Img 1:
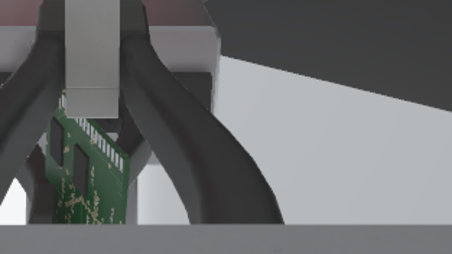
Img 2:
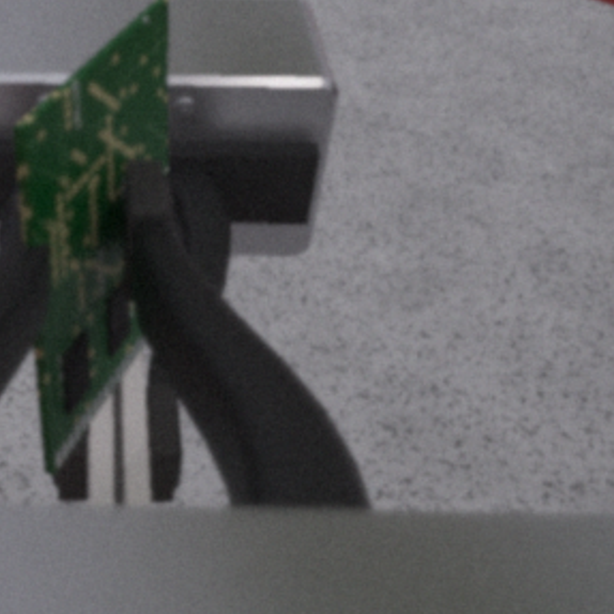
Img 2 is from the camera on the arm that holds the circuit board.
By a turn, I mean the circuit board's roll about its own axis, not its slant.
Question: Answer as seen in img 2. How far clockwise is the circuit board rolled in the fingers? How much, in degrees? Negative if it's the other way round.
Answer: 29
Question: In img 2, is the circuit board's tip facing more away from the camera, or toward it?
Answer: Away
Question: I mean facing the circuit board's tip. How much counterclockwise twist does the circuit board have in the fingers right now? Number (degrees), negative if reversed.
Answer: 29
